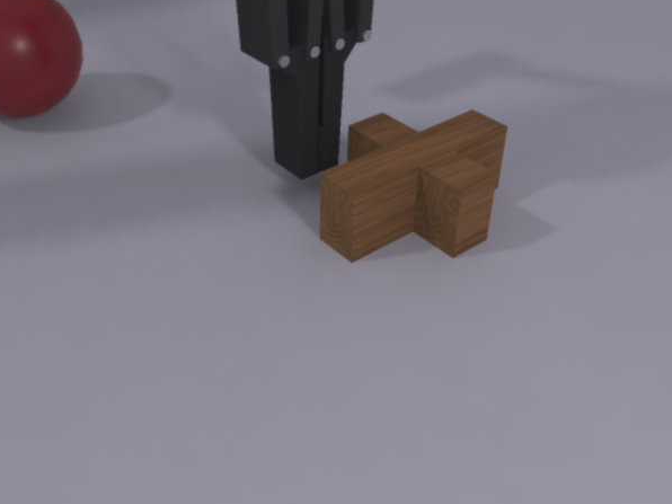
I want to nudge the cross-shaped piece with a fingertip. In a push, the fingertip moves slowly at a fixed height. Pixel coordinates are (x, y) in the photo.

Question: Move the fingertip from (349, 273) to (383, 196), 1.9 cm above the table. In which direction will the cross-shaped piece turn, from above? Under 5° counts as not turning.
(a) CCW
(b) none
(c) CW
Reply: c

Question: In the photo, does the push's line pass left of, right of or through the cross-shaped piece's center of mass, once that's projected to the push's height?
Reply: Left of it

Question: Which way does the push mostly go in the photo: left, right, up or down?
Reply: up
